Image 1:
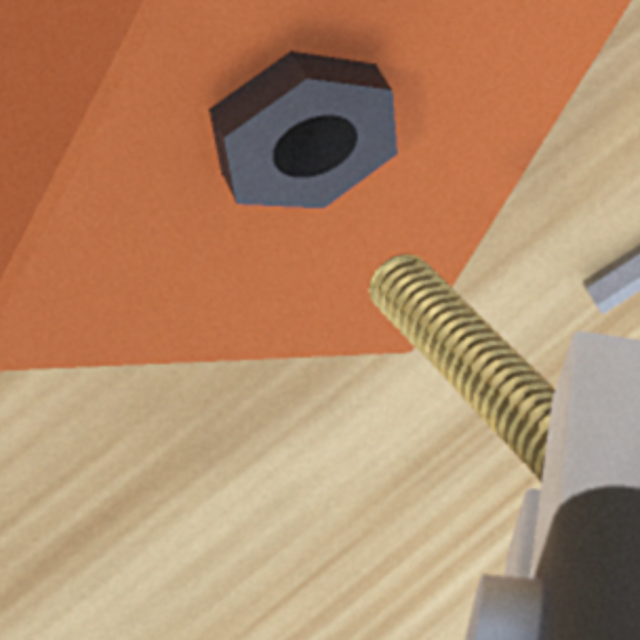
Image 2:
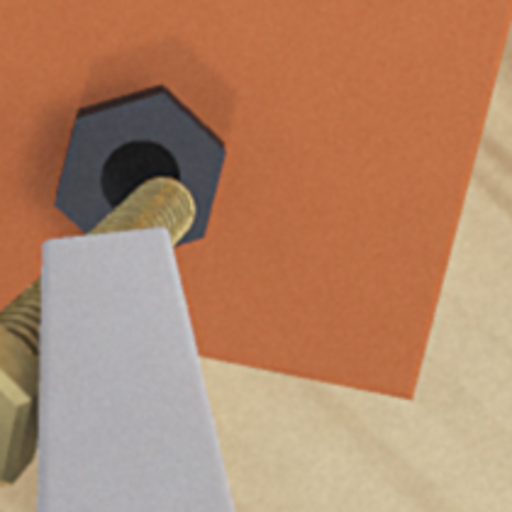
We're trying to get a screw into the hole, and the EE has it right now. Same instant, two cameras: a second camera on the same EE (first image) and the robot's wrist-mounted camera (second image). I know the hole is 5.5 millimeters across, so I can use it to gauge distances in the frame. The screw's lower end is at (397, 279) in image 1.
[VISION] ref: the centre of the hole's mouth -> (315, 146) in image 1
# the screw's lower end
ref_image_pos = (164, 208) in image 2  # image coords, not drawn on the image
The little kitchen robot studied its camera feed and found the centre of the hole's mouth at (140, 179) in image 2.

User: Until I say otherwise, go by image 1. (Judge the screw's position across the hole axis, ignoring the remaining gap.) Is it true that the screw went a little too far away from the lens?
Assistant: Yes
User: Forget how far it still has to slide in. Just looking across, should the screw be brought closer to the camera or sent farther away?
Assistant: closer
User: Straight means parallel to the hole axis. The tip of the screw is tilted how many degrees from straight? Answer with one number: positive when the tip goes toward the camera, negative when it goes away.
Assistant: -13.5°
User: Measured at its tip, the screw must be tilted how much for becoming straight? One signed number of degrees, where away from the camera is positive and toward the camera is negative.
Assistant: -13.5°
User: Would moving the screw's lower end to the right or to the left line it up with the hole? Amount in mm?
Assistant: 0.4 mm left
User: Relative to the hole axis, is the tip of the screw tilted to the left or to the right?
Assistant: left
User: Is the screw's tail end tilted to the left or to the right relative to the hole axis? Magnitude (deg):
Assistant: 8.5° right
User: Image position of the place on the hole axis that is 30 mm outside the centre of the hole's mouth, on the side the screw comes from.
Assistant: (507, 487)
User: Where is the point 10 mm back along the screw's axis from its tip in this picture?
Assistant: (472, 356)
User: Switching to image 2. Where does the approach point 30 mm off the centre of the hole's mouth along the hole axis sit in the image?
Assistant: (136, 338)
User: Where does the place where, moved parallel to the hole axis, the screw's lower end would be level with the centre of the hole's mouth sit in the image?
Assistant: (163, 159)
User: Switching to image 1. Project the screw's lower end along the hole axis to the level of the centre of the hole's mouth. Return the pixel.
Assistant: (331, 161)
